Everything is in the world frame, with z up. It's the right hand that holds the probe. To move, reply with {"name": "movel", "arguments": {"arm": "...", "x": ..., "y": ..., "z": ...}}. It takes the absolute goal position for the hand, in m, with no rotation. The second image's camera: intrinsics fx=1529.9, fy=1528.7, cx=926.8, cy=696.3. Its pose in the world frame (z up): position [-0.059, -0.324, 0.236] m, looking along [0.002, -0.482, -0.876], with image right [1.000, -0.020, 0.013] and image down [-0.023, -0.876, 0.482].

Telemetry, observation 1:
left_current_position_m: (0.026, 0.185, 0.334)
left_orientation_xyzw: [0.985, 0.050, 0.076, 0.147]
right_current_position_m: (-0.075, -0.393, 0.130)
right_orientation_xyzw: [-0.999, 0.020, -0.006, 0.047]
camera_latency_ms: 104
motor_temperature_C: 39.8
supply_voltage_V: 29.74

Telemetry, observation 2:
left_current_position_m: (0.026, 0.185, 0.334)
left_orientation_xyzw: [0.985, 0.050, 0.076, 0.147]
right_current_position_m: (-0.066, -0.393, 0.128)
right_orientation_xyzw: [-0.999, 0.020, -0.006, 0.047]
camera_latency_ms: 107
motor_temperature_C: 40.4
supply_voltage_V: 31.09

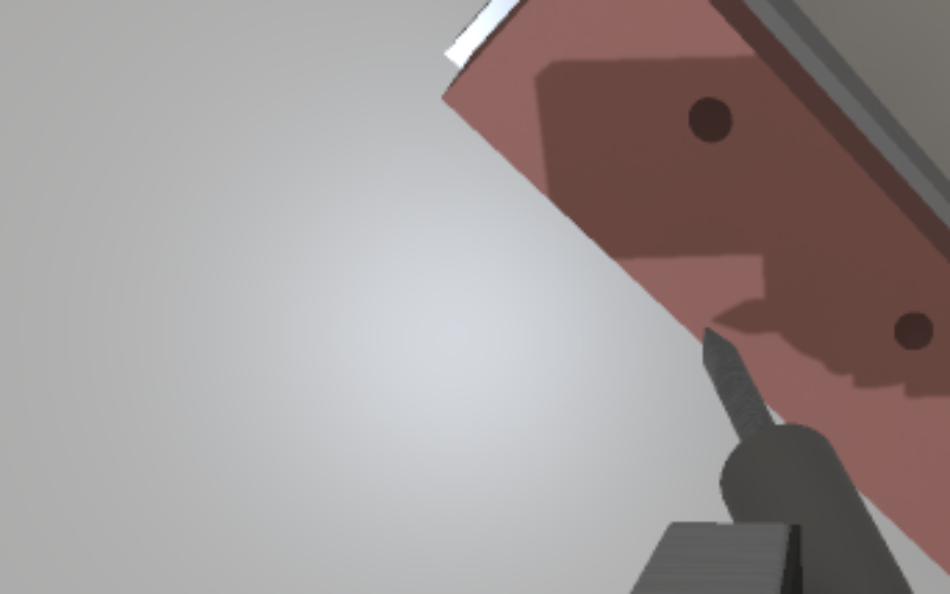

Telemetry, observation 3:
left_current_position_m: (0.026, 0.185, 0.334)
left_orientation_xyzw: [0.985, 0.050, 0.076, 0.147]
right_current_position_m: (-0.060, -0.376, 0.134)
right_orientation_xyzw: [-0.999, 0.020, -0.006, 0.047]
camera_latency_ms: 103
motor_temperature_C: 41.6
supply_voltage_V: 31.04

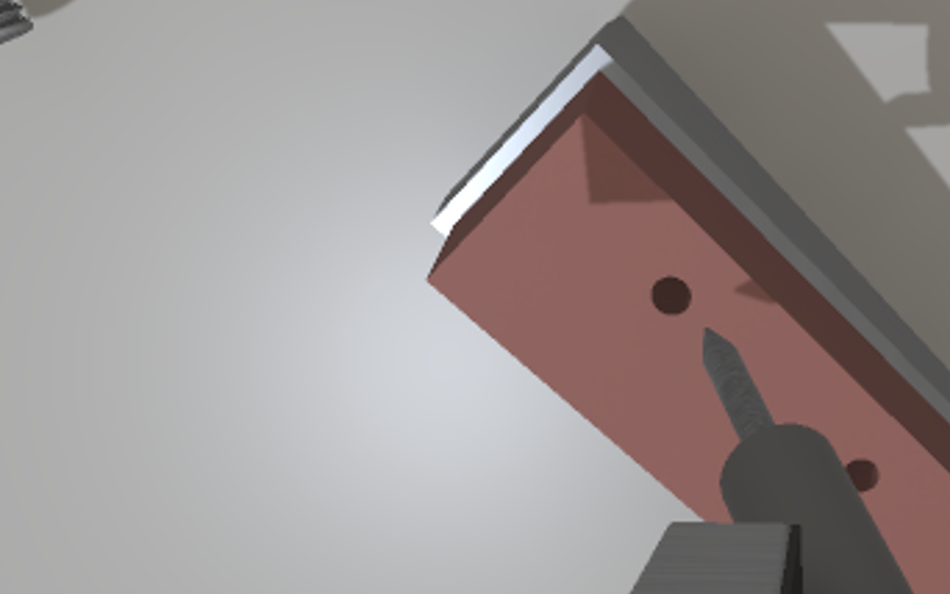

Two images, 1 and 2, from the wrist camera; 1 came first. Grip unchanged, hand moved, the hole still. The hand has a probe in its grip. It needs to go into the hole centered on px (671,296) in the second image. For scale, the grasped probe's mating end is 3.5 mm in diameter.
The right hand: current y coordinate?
-0.376 m
